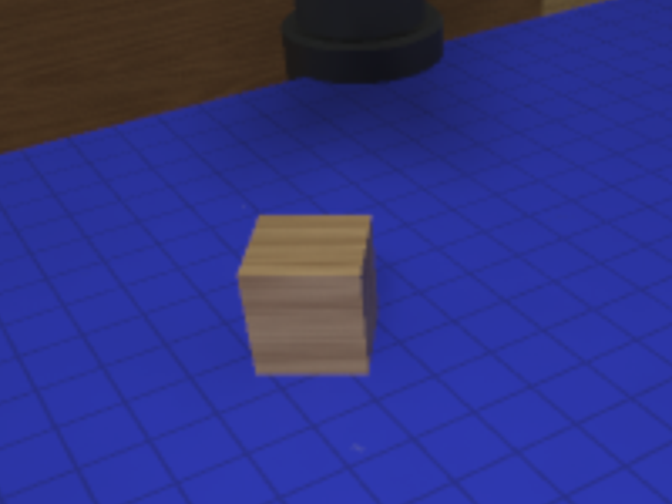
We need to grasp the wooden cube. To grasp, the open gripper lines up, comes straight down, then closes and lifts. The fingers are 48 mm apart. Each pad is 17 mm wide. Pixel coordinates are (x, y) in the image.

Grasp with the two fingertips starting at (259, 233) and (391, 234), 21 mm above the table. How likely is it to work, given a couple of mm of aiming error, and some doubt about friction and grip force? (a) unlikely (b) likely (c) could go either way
a
